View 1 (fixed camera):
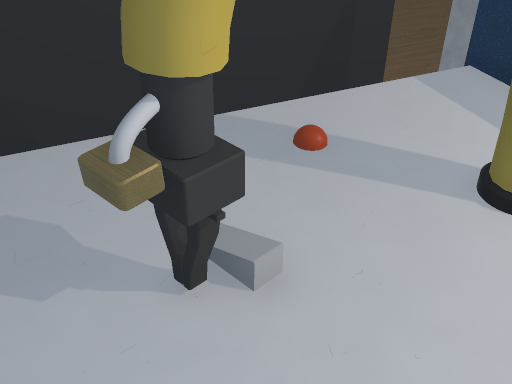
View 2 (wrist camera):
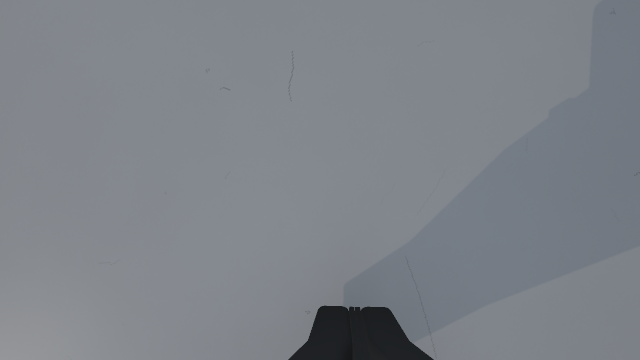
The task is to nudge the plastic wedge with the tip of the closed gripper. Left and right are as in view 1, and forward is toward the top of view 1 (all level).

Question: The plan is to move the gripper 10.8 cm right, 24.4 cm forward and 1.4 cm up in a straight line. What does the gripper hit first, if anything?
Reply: The plastic wedge
